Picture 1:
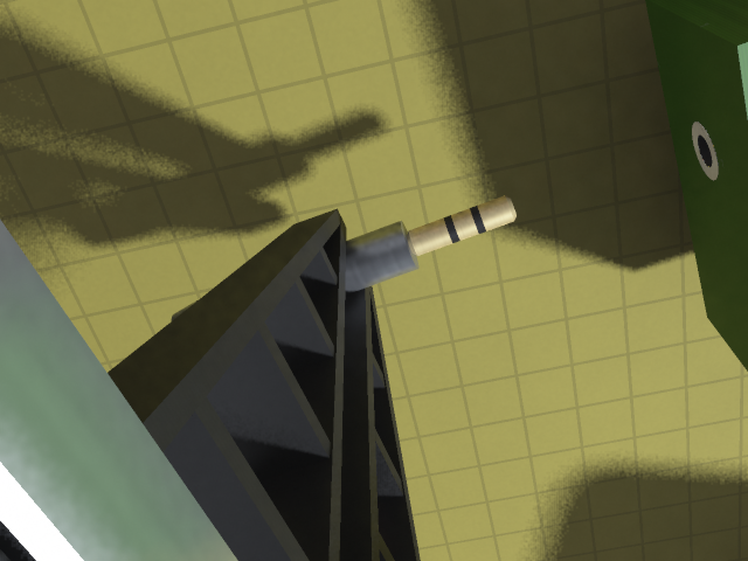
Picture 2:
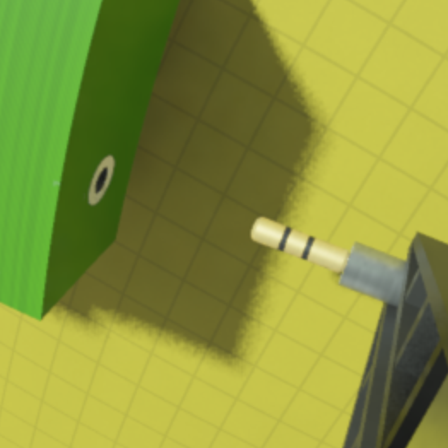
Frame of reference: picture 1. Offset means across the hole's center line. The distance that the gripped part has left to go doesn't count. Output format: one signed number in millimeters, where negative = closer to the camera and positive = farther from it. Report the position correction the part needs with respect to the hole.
-3.2

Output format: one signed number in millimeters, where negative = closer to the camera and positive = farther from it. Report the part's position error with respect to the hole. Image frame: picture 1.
3.2

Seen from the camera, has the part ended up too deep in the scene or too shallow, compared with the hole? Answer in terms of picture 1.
Too deep

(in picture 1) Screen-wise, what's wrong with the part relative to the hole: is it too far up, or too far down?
It's too far up on the screen.

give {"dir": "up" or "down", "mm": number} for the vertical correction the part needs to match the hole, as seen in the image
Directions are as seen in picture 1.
{"dir": "down", "mm": 1.2}
